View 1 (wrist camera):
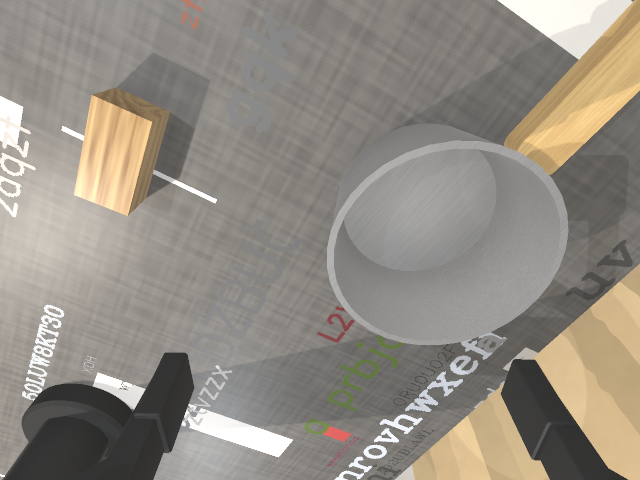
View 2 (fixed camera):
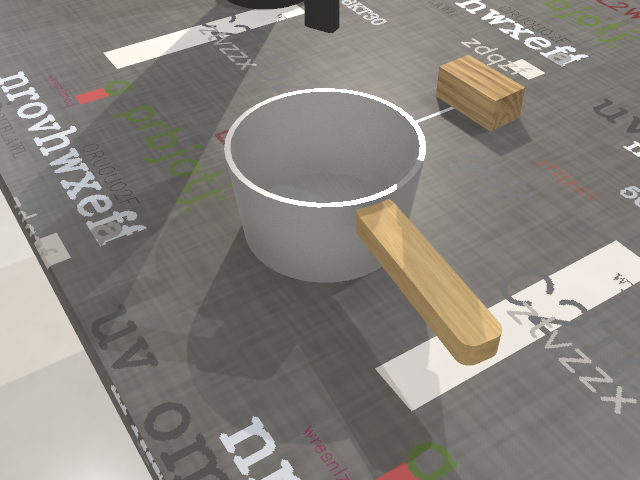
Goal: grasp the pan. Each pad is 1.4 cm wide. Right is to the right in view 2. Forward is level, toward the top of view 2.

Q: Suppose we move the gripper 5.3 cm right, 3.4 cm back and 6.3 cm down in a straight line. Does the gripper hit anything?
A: No.
